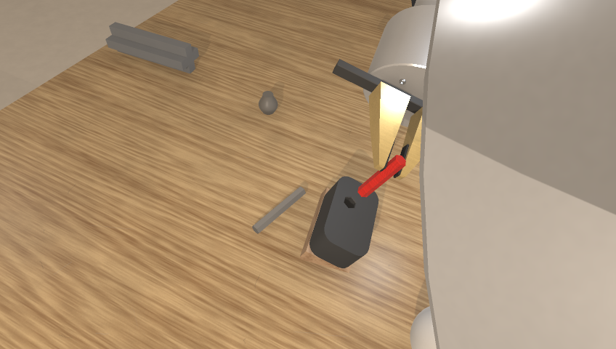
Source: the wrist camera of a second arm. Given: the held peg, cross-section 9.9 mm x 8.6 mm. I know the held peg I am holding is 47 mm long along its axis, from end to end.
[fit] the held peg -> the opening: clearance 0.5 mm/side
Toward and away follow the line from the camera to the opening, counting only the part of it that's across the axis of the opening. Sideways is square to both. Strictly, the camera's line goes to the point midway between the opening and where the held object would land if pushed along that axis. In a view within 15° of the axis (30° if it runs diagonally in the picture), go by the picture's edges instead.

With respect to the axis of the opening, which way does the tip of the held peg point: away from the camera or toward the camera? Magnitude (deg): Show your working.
If it were straight, the held peg would be seen about 45° from end-on
It's seen about 50° from end-on
Its tail end leans 50 - 45 = 5° away from the camera, so its tip points toward the camera
=> toward, 5°
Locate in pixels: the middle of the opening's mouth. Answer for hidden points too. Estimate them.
(350, 202)
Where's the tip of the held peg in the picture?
(362, 192)
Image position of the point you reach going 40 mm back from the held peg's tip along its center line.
(395, 165)
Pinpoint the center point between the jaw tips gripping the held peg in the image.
(389, 173)
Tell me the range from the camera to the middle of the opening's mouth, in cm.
32.4 cm
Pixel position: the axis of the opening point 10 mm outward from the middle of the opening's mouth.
(356, 196)
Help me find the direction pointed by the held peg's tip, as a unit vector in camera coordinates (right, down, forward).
[-0.49, 0.52, 0.70]
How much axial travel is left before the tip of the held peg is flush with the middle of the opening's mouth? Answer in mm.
16.1 mm
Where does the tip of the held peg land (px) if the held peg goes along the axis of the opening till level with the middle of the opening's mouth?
(352, 202)
